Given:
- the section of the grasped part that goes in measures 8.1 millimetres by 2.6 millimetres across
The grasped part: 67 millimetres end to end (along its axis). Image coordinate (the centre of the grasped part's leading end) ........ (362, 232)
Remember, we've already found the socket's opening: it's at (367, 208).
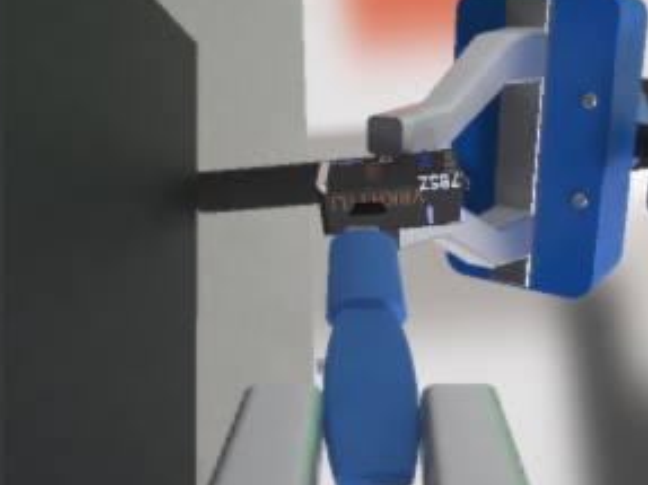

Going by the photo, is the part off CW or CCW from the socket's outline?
It's off 7° CW.

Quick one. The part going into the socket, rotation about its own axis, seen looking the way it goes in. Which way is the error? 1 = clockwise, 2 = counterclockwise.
1

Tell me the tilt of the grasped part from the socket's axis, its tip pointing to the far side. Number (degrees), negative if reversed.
2

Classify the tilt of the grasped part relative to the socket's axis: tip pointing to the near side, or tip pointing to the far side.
far side

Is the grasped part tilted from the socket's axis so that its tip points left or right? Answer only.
left

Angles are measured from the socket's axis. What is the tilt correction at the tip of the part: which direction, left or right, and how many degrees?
Right, 3°

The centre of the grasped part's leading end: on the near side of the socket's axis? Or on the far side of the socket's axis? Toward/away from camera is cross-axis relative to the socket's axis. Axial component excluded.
near side

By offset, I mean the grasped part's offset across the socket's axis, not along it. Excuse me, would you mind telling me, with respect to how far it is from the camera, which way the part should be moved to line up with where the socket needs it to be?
Farther from the camera

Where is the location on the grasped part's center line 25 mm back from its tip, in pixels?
(365, 294)

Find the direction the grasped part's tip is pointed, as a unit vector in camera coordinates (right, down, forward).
[-0.12, -0.39, 0.91]

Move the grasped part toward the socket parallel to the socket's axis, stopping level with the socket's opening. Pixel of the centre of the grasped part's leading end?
(364, 195)

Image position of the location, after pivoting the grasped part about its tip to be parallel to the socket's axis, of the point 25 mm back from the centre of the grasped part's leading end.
(358, 298)

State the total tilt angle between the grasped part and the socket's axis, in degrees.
3
